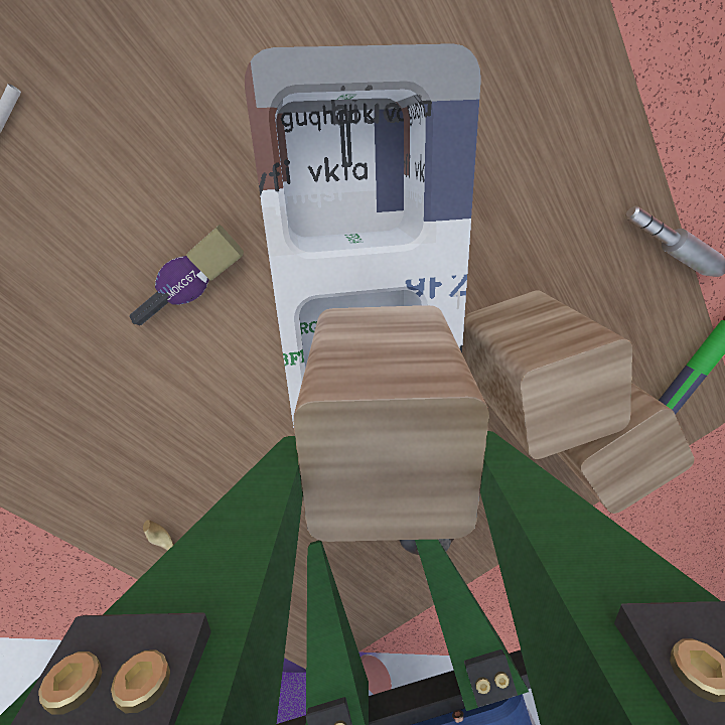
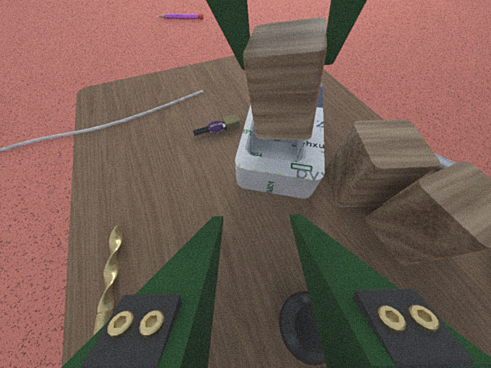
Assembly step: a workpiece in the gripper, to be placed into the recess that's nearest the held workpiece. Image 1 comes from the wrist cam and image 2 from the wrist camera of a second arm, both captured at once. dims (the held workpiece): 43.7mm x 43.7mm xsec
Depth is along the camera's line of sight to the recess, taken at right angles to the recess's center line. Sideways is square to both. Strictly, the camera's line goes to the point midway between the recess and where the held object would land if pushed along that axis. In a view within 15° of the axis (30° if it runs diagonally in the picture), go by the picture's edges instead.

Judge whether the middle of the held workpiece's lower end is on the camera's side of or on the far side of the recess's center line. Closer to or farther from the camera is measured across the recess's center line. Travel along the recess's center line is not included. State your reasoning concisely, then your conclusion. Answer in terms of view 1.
View 1: leading end at (381, 363), recess at (364, 353)
View 2: leading end at (284, 120), recess at (277, 136)
Let g be the gap along the axis, d the offset away from view 1's camera, and s the offset to the right in view 1
s ≈ 4.4 mm
In view 1 it looks 5.8 mm out along the axis: 0.46 g + 0.89 d - 0.02 s = 5.8
In view 2 it looks 13.6 mm out along the axis: 0.72 g - 0.65 d + 0.25 s = 13.6
Solving: g = 15.9 mm, d = -1.6 mm
Final answer: camera's side

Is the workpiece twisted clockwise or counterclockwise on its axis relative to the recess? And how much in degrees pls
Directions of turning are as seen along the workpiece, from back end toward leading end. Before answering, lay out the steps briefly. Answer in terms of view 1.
Across its leading end, its midline runs from (321, 365) to (441, 361)
Matched to the recess, that would run from (321, 366) to (441, 361)
So it's rolled about 1° clockwise
Final answer: 1° clockwise

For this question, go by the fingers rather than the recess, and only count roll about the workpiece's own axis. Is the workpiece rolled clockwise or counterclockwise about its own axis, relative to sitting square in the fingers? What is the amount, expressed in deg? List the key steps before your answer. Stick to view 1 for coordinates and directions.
Across its leading end, its midline runs from (321, 365) to (441, 361)
Square in the fingers, that would run from (321, 365) to (441, 361)
So it's rolled about 0°
Final answer: 0°

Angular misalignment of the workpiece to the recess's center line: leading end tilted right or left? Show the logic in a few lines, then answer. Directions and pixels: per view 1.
Leading end at (381, 363)
50 mm back along its center line: (389, 451)
If it were straight, that would be at (420, 449)
The difference has a component of 29.8 px left
At about 3.84 px/mm, that's 29.8 / 3.84 = 7.8 mm
Its back end leans asin(7.8 / 50) = 9° that way, so its leading end points right
Final answer: right

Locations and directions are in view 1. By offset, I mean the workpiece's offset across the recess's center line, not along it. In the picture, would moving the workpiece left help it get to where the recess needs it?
Yes

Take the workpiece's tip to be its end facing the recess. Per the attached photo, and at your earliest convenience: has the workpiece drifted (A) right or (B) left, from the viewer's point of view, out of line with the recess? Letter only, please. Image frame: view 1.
A

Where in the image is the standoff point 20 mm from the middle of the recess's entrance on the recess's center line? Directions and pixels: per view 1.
(373, 377)

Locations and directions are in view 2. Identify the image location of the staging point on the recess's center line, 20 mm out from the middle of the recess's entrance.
(280, 118)

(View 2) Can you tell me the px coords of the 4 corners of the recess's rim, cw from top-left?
(255, 115), (305, 122), (303, 161), (246, 153)

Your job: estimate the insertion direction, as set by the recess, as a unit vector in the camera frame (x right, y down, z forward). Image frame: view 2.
[0.00, 0.51, 0.86]

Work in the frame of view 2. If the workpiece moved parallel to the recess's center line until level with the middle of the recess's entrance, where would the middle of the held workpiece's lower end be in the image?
(281, 135)

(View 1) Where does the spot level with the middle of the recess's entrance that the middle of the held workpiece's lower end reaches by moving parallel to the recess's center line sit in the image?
(372, 345)
